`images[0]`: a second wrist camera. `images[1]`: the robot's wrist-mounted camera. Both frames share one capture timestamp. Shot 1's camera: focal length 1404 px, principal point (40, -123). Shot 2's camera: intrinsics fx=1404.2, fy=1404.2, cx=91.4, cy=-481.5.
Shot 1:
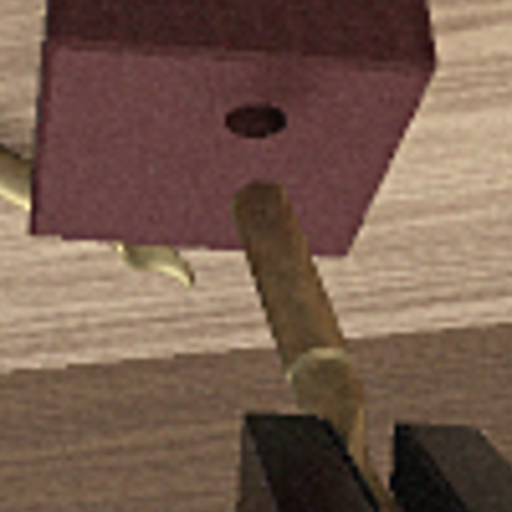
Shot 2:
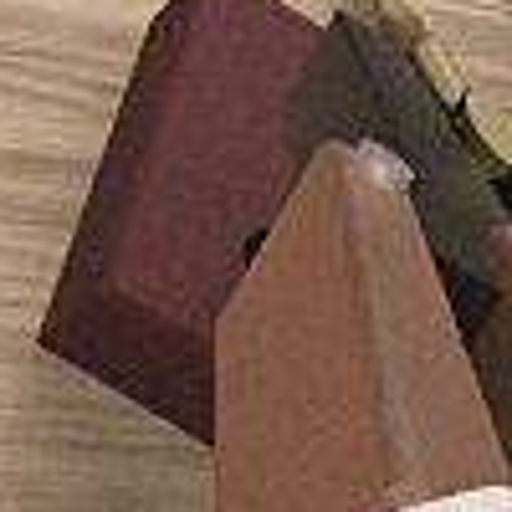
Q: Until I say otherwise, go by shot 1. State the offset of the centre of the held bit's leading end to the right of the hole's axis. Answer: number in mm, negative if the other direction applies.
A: -0.5
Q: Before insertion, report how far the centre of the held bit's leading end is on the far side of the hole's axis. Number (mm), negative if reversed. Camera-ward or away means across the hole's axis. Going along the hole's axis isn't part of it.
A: 5.9
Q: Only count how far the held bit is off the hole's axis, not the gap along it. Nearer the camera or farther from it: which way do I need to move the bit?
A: Nearer the camera.
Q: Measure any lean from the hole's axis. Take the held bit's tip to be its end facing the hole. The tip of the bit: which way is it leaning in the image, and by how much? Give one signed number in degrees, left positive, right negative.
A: 12°
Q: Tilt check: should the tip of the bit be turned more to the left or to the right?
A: right
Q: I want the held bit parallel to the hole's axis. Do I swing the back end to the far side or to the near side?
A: far side
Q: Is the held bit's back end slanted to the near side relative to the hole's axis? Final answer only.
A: yes
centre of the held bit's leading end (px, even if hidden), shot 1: (257, 199)
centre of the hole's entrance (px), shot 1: (256, 121)
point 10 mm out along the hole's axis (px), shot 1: (259, 181)
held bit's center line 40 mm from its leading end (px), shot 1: (340, 424)
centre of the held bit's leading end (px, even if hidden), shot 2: (308, 199)
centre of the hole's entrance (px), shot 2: (271, 262)
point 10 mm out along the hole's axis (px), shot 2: (305, 238)
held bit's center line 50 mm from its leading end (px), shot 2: (422, 155)
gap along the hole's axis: 9.6 mm
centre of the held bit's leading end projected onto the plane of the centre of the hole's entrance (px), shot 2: (276, 222)
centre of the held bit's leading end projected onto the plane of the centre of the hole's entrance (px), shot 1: (253, 142)
